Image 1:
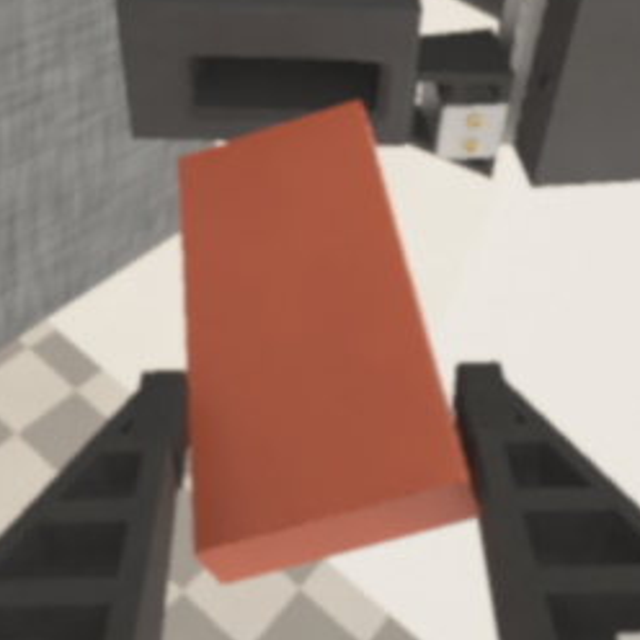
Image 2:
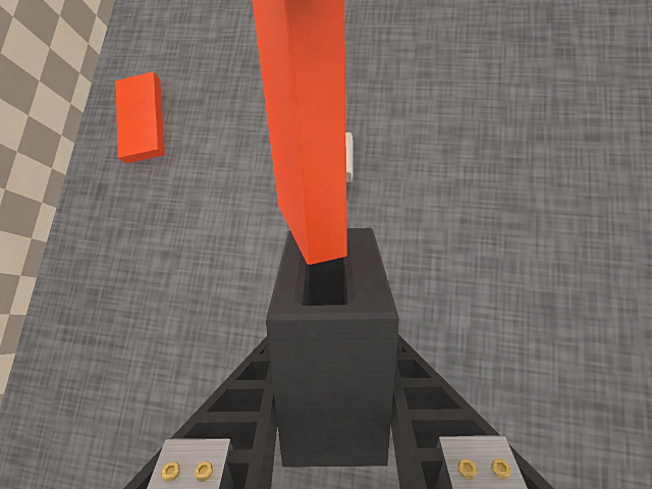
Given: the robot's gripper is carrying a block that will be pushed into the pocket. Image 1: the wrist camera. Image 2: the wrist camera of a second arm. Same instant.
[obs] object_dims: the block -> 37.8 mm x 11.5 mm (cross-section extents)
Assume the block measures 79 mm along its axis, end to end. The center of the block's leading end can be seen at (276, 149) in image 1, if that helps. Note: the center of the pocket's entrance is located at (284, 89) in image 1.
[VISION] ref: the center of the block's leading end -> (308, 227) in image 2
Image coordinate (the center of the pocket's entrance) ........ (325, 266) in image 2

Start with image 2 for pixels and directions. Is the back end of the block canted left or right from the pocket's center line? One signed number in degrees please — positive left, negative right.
1

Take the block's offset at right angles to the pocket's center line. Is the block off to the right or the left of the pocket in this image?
The left

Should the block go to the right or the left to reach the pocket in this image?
The right

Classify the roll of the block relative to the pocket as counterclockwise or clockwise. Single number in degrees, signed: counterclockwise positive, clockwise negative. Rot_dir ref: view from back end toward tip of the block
19

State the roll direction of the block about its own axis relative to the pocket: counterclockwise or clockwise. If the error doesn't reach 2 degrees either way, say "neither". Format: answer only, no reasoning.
Counterclockwise

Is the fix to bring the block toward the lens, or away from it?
Toward the lens, 1.4 mm.

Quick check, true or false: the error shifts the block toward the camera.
False

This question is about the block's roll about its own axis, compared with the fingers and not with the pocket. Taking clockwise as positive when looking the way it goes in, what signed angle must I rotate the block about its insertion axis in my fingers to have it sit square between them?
15°

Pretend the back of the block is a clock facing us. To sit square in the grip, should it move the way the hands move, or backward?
It should move the way the hands move, 15°.

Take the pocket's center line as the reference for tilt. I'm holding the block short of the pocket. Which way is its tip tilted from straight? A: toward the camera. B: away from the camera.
B

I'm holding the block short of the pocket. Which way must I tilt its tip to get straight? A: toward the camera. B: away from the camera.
A

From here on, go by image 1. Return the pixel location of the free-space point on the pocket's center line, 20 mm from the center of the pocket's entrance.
(281, 152)

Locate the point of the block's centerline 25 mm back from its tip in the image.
(291, 241)

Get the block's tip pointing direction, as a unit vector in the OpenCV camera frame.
[-0.13, -0.67, 0.73]

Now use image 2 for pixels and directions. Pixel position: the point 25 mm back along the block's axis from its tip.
(302, 149)

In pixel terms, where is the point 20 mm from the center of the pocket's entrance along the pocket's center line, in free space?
(323, 208)

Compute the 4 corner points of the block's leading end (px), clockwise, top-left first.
(277, 205), (309, 199), (348, 256), (307, 265)

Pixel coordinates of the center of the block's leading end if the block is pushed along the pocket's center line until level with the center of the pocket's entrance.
(310, 265)

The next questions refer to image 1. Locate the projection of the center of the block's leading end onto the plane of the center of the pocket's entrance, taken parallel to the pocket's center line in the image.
(278, 108)

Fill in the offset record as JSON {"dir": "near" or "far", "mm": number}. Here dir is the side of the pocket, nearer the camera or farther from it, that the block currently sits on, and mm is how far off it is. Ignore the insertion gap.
{"dir": "far", "mm": 4.9}

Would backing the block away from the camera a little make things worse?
Yes
